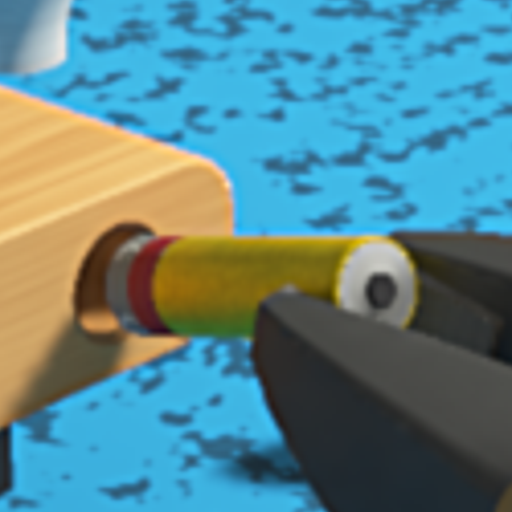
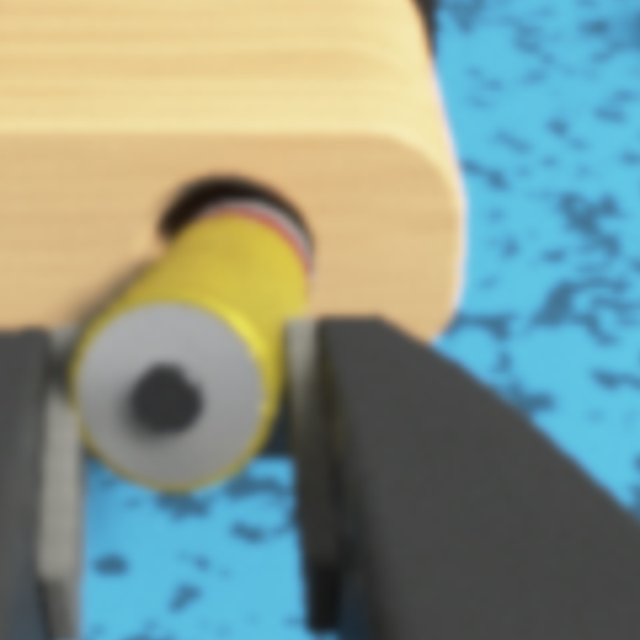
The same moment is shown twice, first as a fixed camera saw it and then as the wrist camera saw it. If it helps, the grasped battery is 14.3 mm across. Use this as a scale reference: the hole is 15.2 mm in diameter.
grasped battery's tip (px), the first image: (144, 286)
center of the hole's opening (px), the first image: (119, 283)
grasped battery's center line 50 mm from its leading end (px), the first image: (377, 290)
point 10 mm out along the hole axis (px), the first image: (170, 303)
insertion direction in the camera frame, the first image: [-0.74, -0.34, 0.57]
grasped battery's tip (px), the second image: (242, 272)
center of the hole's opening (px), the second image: (224, 257)
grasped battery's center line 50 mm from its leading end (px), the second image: (169, 396)
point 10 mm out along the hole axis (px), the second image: (222, 305)
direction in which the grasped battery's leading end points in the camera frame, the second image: [0.08, -0.27, 0.96]
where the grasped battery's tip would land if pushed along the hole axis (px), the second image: (242, 257)
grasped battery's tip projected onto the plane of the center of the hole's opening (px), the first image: (128, 280)
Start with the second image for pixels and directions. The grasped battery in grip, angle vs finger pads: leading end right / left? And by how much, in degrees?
right, 8°
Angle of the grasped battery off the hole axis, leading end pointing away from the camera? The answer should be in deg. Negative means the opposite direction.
18
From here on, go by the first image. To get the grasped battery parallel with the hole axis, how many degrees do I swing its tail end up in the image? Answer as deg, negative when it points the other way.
-12
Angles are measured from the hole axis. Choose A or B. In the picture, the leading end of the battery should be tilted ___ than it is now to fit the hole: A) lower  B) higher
B
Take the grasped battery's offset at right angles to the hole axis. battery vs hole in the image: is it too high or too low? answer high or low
high
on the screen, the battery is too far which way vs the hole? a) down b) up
b
